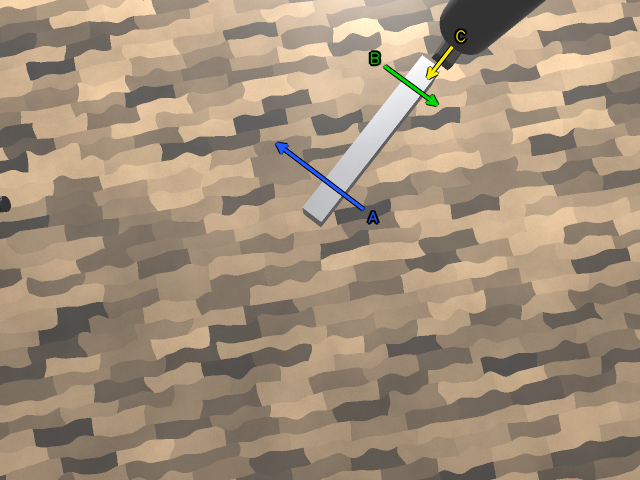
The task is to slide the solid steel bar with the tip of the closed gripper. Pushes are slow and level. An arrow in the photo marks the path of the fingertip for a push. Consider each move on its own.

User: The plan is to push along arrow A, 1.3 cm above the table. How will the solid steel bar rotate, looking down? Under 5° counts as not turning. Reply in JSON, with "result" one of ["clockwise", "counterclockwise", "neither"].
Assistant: {"result": "clockwise"}

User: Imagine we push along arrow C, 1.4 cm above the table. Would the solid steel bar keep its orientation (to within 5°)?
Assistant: Yes.
